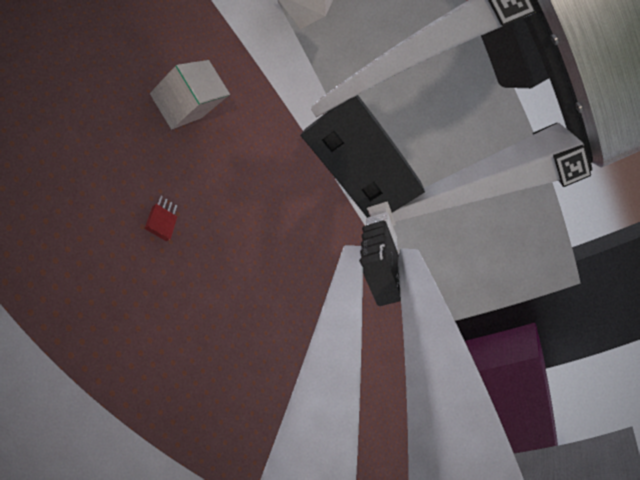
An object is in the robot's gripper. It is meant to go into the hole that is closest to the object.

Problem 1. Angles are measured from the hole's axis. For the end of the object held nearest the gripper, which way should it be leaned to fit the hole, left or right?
right

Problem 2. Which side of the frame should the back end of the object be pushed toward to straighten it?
Right

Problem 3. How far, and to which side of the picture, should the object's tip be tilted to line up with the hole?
2.2° to the left

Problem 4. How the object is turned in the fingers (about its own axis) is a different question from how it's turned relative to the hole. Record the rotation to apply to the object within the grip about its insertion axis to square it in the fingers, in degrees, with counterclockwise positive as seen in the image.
-23.8°

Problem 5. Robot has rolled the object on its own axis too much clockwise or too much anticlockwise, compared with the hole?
clockwise

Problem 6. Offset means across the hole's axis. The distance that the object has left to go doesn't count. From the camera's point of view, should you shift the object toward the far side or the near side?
The far side

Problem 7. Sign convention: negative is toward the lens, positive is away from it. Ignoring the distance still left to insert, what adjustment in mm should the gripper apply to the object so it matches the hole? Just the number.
3

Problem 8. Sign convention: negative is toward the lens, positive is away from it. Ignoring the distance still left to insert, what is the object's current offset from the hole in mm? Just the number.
-3

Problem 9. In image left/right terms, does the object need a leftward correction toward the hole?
Yes
